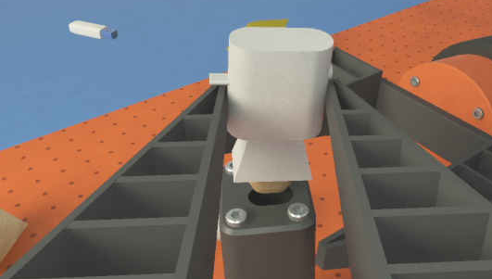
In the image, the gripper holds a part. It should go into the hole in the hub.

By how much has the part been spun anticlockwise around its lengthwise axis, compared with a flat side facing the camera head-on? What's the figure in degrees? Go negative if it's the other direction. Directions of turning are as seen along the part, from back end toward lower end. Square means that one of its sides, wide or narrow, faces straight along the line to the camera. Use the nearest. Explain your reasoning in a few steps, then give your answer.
Across its lower end, its midline runs from (252,185) to (286,184)
Square to the camera, that would run from (252,183) to (286,186)
So it's rolled about 9° anticlockwise
Final answer: 9
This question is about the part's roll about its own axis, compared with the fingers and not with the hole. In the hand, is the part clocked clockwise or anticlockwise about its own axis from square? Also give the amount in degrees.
Anticlockwise, 5°
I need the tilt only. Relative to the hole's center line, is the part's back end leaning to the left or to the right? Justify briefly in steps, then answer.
Lower end at (269,185)
50 mm back along its center line: (280,49)
If it were straight, that would be at (263,43)
The difference has a component of 16.8 px to the right
At about 3.63 px/mm, that's 16.8 / 3.63 = 4.6 mm
Its back end leans asin(4.6 / 50) = 5° that way, so its lower end points to the left
Final answer: Right
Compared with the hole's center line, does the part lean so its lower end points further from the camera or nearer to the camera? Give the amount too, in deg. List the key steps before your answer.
If it were straight, the part would be seen about 50° from end-on
It's seen about 47° from end-on
Its back end leans 50 - 47 = 3° nearer to the camera, so its lower end points further from the camera
Final answer: Further, 3°
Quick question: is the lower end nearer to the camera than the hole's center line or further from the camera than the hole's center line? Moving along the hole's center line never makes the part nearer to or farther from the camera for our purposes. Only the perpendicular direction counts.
Further
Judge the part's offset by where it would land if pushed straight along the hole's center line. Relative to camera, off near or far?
Far
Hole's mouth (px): (270,195)
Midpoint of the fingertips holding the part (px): (276,92)
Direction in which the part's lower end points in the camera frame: [-0.09, 0.84, 0.53]
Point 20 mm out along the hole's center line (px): (268,144)
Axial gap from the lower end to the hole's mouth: 2.3 mm
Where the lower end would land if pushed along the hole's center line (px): (269,190)
